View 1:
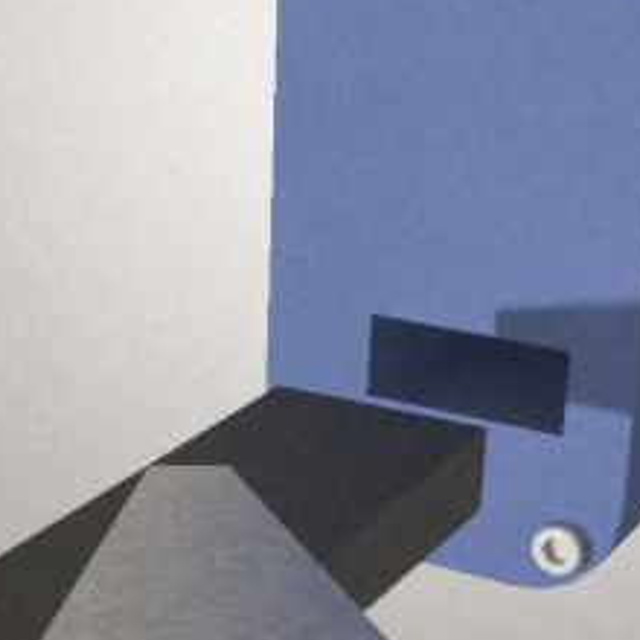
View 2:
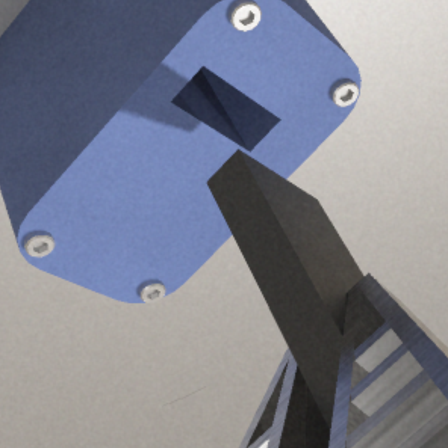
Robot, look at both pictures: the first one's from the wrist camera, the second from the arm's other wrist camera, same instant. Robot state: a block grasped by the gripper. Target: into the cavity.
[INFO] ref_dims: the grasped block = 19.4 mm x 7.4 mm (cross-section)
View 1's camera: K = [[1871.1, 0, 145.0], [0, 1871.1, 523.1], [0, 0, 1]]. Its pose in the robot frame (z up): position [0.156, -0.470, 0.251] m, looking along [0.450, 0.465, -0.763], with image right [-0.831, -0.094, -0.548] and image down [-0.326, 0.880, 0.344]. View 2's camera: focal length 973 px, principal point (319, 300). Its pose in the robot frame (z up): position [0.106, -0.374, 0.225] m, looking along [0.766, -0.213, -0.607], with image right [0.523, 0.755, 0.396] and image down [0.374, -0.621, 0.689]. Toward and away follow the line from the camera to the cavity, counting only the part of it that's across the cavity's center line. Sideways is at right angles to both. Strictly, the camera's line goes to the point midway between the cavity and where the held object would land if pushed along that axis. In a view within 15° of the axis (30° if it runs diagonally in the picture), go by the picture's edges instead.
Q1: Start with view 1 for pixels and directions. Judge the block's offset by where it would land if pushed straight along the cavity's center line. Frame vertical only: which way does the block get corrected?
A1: Toward the bottom
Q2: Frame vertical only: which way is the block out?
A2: Toward the top
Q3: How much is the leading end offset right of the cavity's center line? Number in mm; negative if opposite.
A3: 2
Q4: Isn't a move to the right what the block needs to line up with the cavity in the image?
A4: No
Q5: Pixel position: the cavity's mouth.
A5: (465, 374)
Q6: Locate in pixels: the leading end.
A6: (378, 445)
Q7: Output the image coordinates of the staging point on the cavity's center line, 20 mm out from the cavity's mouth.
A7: (369, 438)
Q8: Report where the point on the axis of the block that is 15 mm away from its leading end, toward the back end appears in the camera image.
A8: (297, 504)
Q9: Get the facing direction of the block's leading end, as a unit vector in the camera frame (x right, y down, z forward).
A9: [0.53, -0.35, 0.78]
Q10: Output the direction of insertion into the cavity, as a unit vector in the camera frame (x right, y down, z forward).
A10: [0.55, -0.34, 0.76]
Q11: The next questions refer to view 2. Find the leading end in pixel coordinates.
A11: (263, 190)
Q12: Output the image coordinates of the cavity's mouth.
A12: (227, 111)
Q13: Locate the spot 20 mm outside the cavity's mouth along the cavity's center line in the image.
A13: (269, 181)
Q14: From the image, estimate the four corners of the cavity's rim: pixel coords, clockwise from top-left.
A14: (203, 65), (281, 119), (250, 152), (170, 102)
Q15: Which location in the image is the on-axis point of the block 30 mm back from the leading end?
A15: (336, 321)
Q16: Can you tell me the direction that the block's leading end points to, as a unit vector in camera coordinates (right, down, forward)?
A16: [-0.38, -0.68, 0.62]
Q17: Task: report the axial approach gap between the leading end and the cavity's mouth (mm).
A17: 23 mm
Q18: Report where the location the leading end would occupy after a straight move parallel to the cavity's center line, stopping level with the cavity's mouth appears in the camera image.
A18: (215, 108)
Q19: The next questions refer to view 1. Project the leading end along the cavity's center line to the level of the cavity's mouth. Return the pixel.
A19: (487, 370)
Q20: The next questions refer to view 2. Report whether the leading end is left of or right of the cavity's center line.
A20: left
